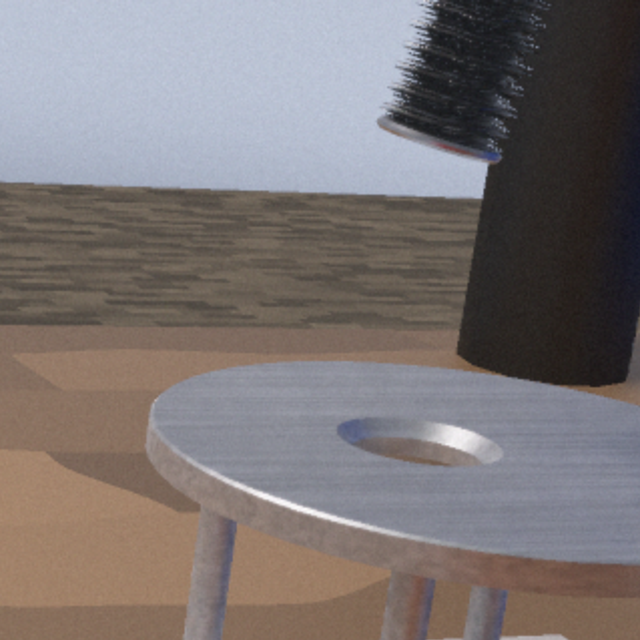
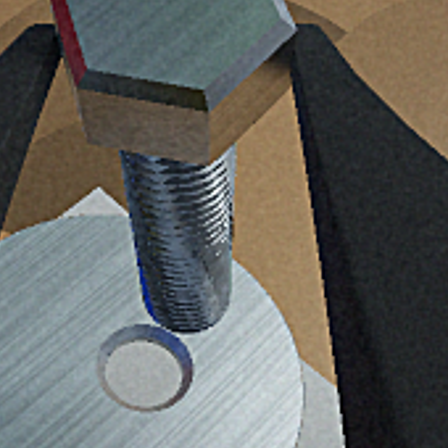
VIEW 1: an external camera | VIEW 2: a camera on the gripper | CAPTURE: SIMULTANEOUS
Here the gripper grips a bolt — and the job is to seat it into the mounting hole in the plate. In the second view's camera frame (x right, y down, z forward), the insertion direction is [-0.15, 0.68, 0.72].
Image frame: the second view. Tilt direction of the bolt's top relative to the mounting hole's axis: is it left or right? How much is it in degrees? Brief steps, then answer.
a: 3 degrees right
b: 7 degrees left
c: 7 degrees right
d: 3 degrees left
Lower end at (186, 295)
50 mm back along its center line: (178, 153)
If it were straight, that would be at (233, 121)
The difference has a component of 45.9 px left
At about 7.26 px/mm, that's 45.9 / 7.26 = 6.3 mm
Its top leans asin(6.3 / 50) = 7° that way, so its lower end points right
Answer: b
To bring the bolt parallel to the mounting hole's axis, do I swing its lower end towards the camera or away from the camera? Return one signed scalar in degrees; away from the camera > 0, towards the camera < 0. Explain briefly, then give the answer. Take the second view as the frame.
If it were straight, the bolt would be seen about 30° from end-on
It's seen about 23° from end-on
Its top leans 30 - 23 = 7° towards the camera, so its lower end points away from the camera
Answer: -7
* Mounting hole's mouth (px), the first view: (419, 441)
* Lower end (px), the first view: (436, 144)
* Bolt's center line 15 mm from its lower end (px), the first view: (479, 21)
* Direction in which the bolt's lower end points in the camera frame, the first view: [-0.28, 0.92, 0.28]
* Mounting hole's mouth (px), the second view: (144, 367)
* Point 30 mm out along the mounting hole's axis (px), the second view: (160, 298)
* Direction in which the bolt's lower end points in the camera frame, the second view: [0.00, 0.60, 0.80]
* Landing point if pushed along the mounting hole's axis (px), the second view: (164, 377)
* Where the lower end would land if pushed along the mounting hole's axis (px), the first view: (392, 430)
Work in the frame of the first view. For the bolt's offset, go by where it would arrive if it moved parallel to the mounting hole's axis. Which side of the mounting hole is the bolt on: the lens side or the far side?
the far side
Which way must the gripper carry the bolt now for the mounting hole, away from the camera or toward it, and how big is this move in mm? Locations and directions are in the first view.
Toward the camera, 3.1 mm.
